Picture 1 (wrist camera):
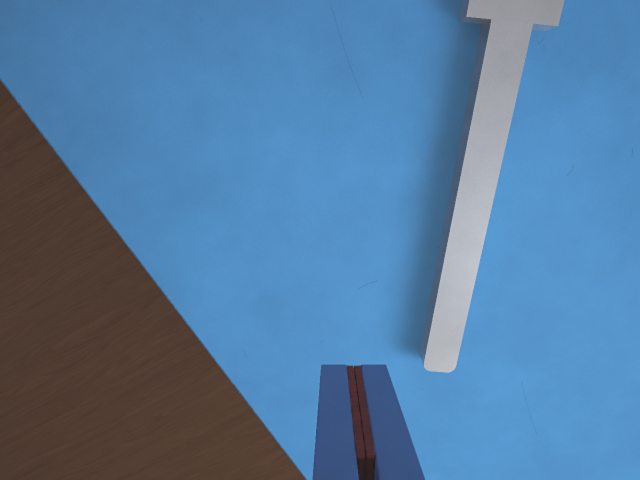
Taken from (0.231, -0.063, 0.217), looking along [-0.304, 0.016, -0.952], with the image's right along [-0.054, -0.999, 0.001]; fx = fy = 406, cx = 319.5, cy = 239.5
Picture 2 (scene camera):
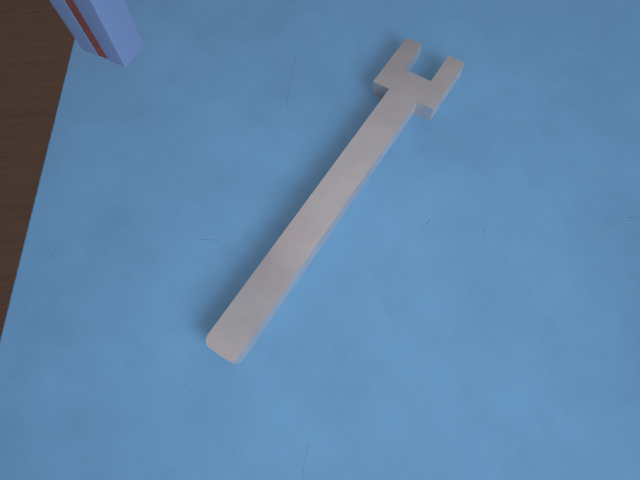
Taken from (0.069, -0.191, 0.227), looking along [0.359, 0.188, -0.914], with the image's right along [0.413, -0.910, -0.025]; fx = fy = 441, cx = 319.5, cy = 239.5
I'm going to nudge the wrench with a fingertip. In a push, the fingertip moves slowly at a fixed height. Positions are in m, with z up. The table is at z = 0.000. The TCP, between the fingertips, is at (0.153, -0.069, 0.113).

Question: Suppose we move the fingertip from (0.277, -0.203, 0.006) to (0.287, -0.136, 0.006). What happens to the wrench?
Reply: It slides, and turns counterclockwise by about 20° (seen from above).
